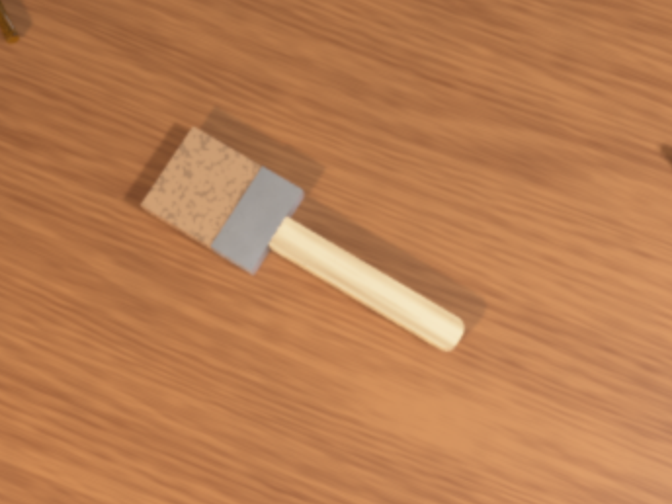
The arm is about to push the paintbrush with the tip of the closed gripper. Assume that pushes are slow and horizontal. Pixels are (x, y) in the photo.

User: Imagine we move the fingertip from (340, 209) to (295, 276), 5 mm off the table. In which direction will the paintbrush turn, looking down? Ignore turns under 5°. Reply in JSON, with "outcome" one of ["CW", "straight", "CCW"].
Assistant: {"outcome": "CW"}
